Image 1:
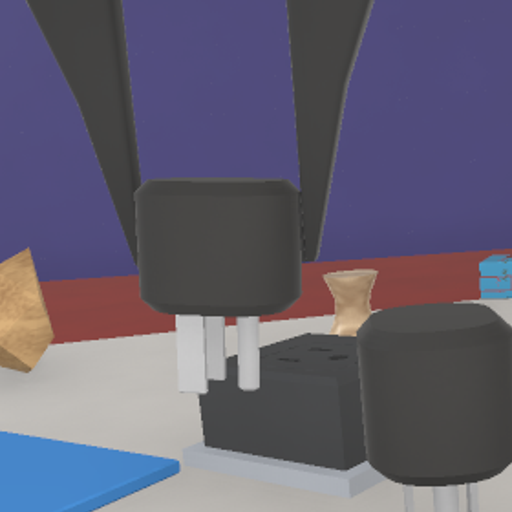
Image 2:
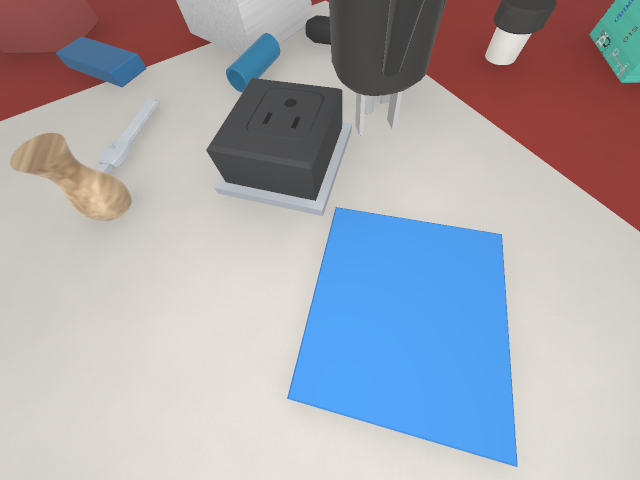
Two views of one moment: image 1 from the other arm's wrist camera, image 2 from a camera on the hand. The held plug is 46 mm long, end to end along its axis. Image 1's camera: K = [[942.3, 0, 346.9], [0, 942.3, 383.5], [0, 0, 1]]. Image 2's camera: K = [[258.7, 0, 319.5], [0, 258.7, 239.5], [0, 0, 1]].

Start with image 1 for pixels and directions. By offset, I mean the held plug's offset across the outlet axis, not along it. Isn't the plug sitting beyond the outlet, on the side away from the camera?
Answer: No
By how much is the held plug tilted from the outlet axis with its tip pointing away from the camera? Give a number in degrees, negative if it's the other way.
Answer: 1
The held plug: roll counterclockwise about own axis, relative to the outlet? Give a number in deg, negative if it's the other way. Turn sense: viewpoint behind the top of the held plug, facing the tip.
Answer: 26
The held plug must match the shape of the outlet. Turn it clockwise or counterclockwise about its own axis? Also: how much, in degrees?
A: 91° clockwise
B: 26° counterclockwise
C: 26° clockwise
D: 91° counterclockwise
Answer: C
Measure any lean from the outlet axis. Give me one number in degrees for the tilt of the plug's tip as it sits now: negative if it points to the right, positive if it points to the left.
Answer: +5°
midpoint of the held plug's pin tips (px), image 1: x=224, y=387
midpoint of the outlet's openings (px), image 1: x=320, y=356
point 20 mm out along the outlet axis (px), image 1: x=313, y=278
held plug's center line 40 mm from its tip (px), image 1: x=219, y=209
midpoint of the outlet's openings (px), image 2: x=285, y=112
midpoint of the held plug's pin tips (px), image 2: x=371, y=120
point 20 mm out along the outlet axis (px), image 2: x=275, y=62
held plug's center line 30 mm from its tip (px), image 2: x=379, y=29
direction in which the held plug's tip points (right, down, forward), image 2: [0.09, 0.51, 0.85]
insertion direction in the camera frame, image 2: [0.07, 0.44, 0.89]
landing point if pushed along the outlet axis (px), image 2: x=371, y=121
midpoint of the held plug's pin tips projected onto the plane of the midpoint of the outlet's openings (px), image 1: x=225, y=390
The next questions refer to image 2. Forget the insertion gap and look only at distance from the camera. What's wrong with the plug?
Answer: Too close to the camera.
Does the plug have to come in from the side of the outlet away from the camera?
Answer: No
